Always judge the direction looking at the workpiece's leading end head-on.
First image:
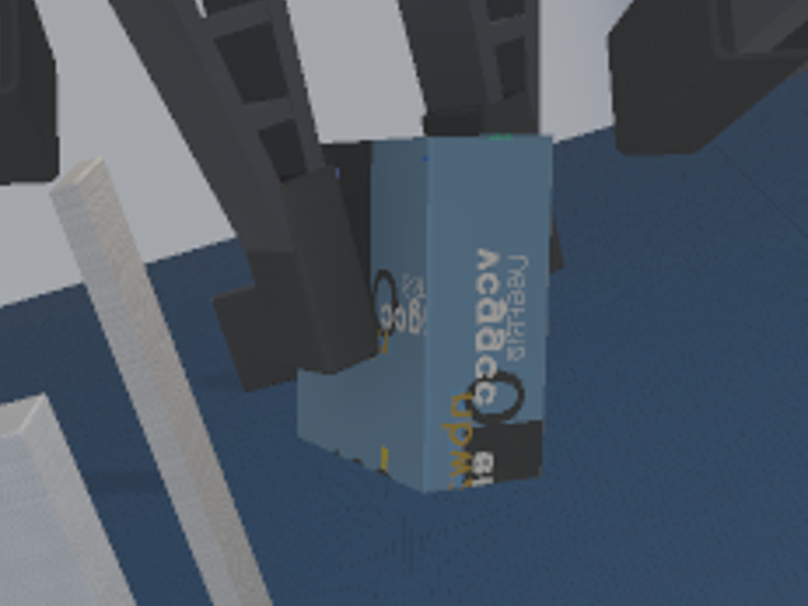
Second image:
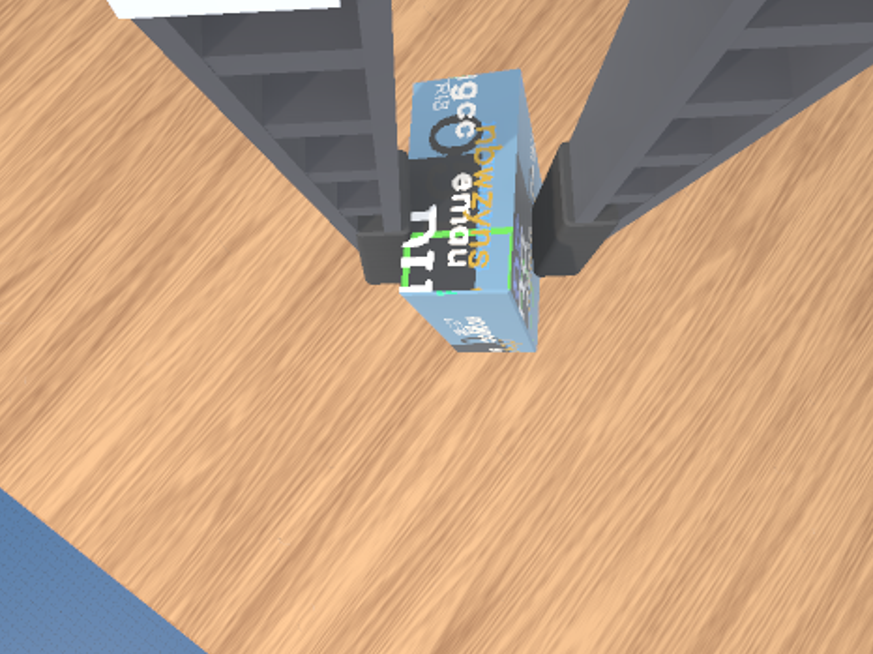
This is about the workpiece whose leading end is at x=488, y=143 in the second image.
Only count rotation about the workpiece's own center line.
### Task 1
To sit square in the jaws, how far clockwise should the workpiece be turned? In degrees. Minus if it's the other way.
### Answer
-16

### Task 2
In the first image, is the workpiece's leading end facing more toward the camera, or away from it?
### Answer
toward
